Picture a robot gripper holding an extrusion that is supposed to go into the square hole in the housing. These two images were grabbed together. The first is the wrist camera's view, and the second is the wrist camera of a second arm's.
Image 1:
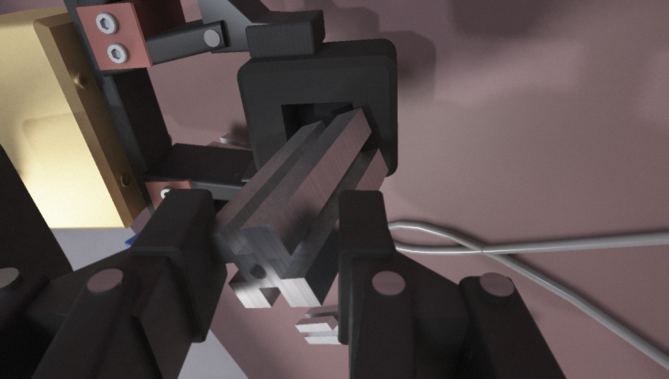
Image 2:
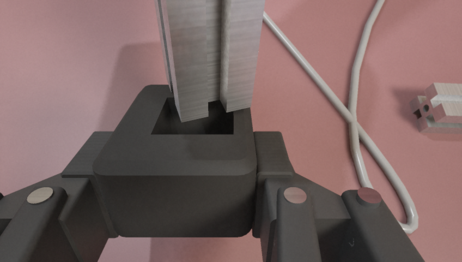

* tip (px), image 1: (344, 148)
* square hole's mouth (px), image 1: (320, 136)
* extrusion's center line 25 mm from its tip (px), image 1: (309, 197)
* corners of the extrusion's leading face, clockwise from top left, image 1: (301, 127), (361, 107), (388, 170), (330, 183)
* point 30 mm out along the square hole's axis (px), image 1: (300, 190)
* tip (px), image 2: (206, 92)
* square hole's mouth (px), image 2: (196, 113)
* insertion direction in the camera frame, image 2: [0.00, 0.84, 0.55]
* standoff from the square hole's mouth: 3.3 mm
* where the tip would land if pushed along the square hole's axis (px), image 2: (207, 101)
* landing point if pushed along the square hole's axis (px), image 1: (345, 143)
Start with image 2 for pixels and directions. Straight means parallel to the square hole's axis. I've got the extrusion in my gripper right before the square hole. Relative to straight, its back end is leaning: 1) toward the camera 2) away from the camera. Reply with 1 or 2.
1
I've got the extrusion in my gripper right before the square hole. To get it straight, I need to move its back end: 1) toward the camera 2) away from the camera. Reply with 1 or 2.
2
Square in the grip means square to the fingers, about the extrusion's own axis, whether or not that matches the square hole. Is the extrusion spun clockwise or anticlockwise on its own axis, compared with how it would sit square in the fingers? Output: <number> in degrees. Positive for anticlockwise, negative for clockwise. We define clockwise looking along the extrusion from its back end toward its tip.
+26.7
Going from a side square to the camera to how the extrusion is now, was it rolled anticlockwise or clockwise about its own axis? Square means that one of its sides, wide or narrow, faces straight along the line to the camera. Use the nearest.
anticlockwise
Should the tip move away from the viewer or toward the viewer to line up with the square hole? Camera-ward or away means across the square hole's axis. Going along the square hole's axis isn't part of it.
toward
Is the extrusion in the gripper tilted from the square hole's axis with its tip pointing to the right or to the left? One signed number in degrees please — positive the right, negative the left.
-0.9
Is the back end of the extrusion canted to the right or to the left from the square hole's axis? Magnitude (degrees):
right, 0.9°
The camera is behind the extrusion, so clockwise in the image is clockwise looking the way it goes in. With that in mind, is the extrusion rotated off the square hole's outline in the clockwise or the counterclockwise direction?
It's rotated off in the counterclockwise direction.
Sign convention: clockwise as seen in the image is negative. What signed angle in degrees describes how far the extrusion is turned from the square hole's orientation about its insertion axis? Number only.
20.6
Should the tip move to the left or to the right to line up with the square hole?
left
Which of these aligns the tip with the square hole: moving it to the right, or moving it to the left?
left
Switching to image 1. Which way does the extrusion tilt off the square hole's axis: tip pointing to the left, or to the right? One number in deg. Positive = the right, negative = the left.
+12.5
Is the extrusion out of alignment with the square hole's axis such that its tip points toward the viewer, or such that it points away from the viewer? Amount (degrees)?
toward, 7.5°
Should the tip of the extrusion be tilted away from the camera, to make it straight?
Yes
